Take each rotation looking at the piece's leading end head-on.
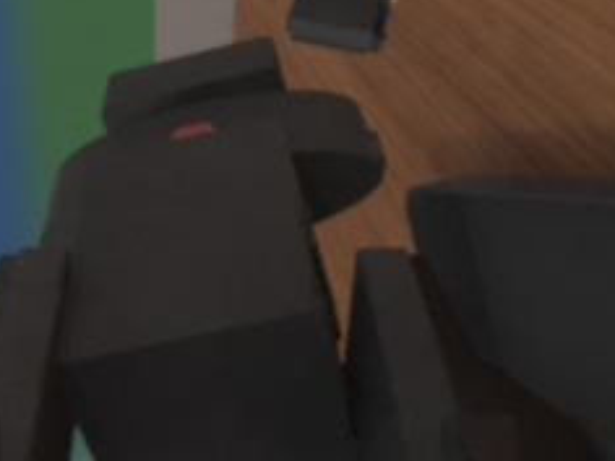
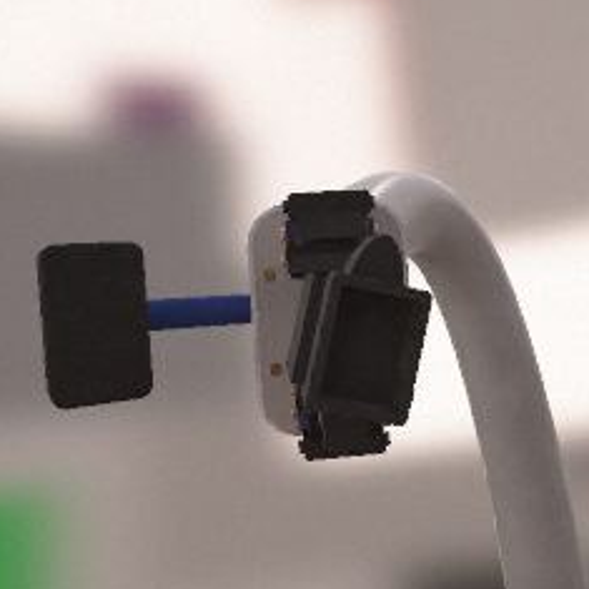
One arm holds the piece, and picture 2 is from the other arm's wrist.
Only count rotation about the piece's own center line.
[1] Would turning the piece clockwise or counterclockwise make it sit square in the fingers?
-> counterclockwise

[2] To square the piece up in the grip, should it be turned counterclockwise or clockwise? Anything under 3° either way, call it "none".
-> counterclockwise
